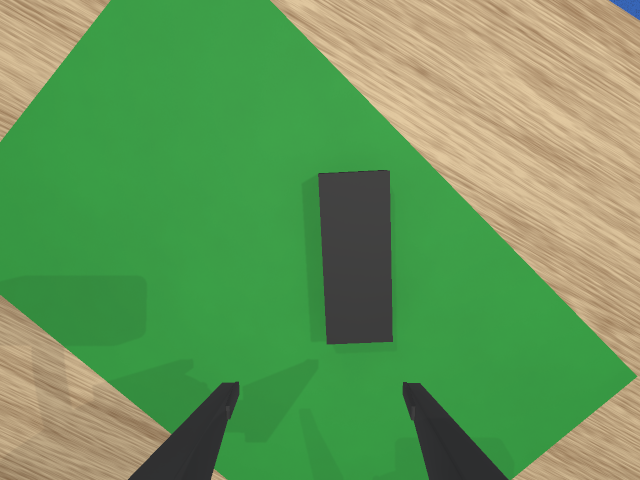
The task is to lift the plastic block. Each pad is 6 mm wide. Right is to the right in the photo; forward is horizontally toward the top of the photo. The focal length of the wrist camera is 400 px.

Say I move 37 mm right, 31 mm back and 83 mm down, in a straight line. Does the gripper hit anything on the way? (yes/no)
no
